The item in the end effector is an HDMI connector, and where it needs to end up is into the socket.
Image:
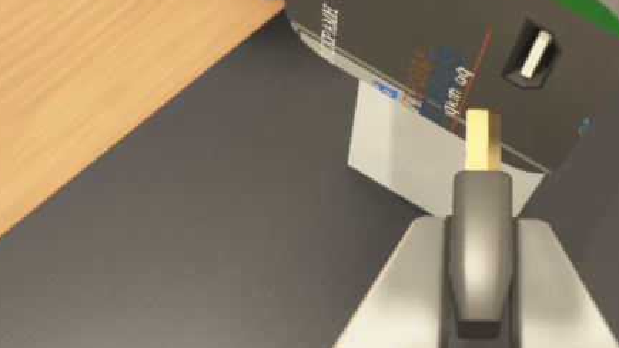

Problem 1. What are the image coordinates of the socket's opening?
(532, 59)

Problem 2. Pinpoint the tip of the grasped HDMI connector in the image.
(482, 131)

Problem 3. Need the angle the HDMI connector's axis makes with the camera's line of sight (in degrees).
65°

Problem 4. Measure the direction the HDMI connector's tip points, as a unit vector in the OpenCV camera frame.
[0.02, -0.91, 0.42]

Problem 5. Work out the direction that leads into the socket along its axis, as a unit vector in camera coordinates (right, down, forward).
[0.47, -0.76, 0.46]

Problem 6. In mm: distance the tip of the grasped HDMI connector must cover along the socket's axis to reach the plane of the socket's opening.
7.5 mm

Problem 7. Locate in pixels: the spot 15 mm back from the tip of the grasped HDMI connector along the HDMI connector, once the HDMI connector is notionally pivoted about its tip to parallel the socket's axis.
(429, 217)

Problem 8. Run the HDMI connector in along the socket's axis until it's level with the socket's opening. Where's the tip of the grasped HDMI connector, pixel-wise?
(507, 91)

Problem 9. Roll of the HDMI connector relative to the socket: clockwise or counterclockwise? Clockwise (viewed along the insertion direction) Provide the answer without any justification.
Counterclockwise

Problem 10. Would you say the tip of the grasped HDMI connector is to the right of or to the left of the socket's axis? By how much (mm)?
Left, 0.6 mm

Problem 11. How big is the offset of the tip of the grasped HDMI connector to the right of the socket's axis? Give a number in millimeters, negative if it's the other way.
-0.6

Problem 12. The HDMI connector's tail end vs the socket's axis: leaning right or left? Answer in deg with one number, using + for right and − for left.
+27

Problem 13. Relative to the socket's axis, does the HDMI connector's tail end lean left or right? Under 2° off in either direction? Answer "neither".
Right

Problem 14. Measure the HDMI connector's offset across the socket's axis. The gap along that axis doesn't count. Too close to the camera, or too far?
Too far.

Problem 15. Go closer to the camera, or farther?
Closer.
